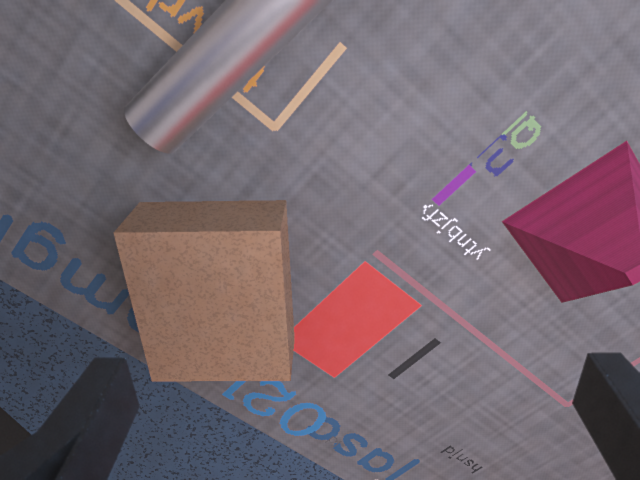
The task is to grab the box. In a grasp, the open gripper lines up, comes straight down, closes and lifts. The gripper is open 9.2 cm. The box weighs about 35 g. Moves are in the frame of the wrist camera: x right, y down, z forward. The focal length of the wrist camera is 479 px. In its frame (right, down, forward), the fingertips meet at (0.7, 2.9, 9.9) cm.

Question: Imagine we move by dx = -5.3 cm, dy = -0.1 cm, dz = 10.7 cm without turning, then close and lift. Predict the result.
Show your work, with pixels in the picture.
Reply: Open fingertips: (105, 307) and (318, 304)
Their height above the table: 2.3 cm
Way in: clear.
The fingers overlap it by 0.6 cm from their tips.
Width at the pads: 6.3 cm
Once gripped, the pads press on it head-on.
Weight: about 35 g
Center of mass: (216, 293), 0.1 cm horizontally from the middle of where it's gripped
The pads can hold that.
Answer: It's held firmly, and lifts cleanly.

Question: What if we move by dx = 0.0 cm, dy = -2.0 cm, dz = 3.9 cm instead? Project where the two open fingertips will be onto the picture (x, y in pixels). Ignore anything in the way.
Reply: (185, 274) and (504, 269)

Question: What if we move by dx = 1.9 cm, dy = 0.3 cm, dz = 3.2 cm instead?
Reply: (248, 360) and (587, 356)

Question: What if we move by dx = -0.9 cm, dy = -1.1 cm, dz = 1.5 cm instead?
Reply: (119, 319) and (507, 315)

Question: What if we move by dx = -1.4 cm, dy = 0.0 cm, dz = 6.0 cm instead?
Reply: (160, 328) and (436, 325)

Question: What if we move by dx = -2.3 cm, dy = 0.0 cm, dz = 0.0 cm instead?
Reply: (23, 382) and (466, 378)

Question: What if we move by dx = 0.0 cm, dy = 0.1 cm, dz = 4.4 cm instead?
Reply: (190, 342) and (499, 339)
